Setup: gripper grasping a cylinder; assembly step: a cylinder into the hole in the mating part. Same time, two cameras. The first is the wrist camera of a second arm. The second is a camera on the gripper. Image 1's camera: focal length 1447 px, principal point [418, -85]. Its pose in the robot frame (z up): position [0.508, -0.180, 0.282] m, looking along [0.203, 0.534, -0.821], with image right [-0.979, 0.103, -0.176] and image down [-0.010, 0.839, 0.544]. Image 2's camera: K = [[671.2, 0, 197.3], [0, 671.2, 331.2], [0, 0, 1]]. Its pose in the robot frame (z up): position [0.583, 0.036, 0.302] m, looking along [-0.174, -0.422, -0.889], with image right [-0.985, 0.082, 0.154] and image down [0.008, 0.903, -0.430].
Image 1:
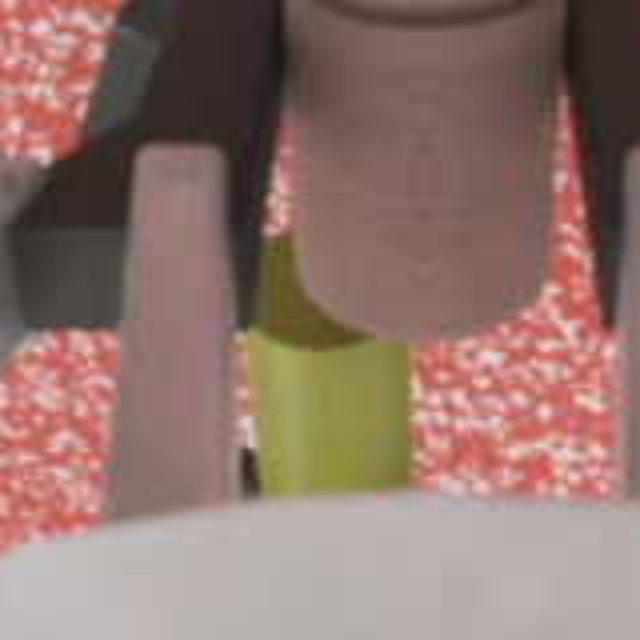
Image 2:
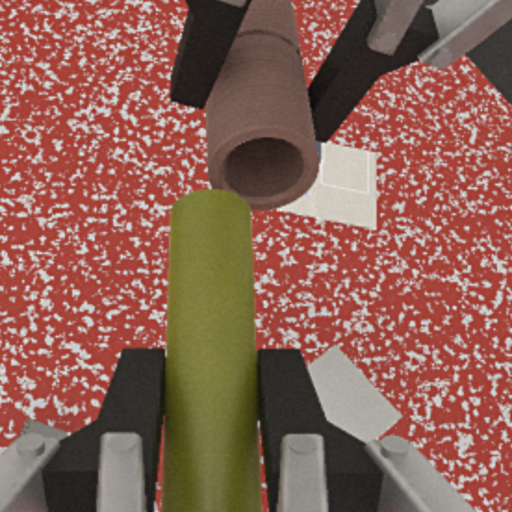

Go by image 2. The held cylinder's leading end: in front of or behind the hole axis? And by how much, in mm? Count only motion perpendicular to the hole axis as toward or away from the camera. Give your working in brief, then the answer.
Image 2: tip at [210, 214], hole at [263, 172]
Image 1: tip at [324, 282], hole at [424, 251]
Let g be the gap along the axis, d the offset away from image 2's camera, and s the offset to the right in image 2
s ≈ -13.4 mm
In image 2 it looks 8.4 mm out along the axis: 0.7 g + 0.71 d + 0.04 s = 8.4
In image 1 it looks 3.5 mm out along the axis: 0.77 g - 0.58 d + 0.26 s = 3.5
Solving: g = 10.6 mm, d = 2.1 mm
Answer: 2.1 mm behind

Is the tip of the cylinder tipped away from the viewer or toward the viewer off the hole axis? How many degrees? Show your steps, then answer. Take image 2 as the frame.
Tip at [210, 214]
50 mm back along its center line: [211, 412]
If it were straight, that would be at [218, 401]
The difference has a component of 11.9 px away from the viewer
At about 2.21 px/mm, that's 11.9 / 2.21 = 5.4 mm
Its tail end leans asin(5.4 / 50) = 6° that way, so its tip points toward the viewer
Answer: 6° toward

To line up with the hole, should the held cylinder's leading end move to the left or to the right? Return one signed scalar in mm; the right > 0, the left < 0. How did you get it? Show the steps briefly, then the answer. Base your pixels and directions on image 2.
Tip at [210, 214], hole at [263, 172]
Gap along the axis ≈ 10.6 mm
Pushed straight in, it lands at [209, 183]
Its miss has a component of 54.5 px to the left
Scale that way ≈ 4.06 px/mm
Offset = 54.5 / 4.06 = 13.4 mm
Answer: 13.4

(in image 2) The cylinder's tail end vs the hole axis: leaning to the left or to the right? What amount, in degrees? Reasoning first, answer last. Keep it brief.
Tip at [210, 214]
50 mm back along its center line: [211, 412]
If it were straight, that would be at [218, 401]
The difference has a component of 8.8 px to the left
At about 4.9 px/mm, that's 8.8 / 4.9 = 1.8 mm
Its tail end leans asin(1.8 / 50) = 2° that way, so its tip points to the right
Answer: 2° left
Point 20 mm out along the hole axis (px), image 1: [423, 393]
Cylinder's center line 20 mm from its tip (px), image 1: [331, 398]
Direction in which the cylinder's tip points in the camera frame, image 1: [-0.01, -0.84, -0.54]
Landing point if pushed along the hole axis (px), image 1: [321, 207]

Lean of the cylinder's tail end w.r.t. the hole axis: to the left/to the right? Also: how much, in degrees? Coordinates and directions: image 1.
1° right
